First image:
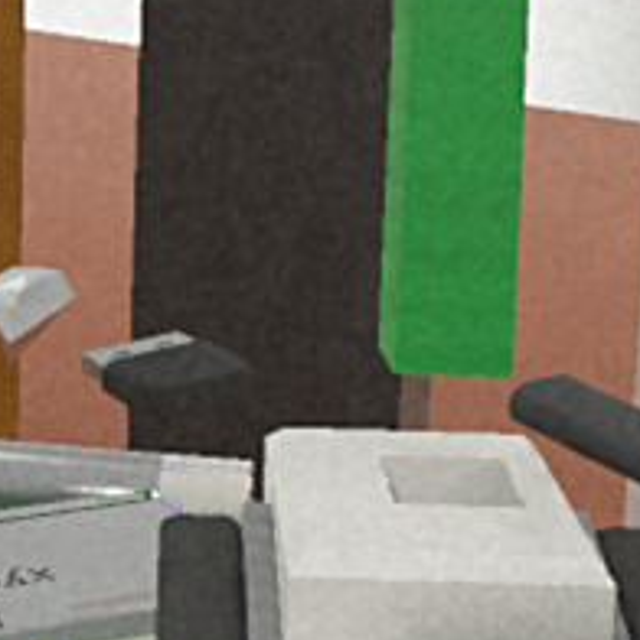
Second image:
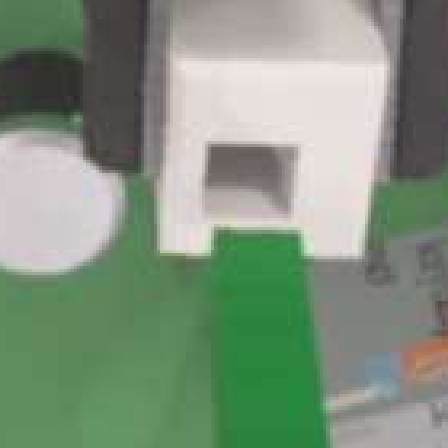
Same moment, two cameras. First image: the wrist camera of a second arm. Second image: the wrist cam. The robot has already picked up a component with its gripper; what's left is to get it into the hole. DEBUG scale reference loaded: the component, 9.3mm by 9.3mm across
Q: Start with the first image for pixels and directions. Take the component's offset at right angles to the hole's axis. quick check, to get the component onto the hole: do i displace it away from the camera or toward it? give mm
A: toward the camera, 4.6 mm
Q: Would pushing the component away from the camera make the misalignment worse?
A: Yes
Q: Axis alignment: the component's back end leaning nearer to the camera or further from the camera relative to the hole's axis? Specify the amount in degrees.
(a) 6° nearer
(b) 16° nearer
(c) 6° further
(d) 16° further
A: c
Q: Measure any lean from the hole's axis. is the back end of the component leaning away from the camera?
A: yes
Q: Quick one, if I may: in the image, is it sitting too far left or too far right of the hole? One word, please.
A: left
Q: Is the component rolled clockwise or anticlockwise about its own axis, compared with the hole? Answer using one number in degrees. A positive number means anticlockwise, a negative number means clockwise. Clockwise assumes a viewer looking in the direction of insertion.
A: 0
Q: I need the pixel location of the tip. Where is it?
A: [443, 362]
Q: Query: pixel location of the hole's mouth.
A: [449, 477]
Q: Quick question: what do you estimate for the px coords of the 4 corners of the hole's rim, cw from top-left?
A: [378, 451], [499, 455], [526, 506], [395, 502]
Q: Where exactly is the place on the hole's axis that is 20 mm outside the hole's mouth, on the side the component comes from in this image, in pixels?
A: [462, 232]
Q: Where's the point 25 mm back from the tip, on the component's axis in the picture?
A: [457, 56]
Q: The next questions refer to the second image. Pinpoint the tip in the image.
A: [252, 261]
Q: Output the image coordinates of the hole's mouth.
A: [249, 183]
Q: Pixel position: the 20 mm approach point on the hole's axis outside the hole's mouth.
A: [267, 297]
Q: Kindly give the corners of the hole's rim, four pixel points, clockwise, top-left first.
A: [207, 144], [298, 146], [289, 221], [200, 219]
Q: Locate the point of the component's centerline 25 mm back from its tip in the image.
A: [270, 442]
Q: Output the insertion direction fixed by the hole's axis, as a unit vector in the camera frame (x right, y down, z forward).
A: [0.02, -0.52, 0.85]
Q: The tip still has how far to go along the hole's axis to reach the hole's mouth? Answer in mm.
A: 7.9 mm
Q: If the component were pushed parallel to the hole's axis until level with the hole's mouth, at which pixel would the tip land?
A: [246, 218]
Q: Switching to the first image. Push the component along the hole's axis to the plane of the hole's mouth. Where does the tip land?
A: [438, 454]
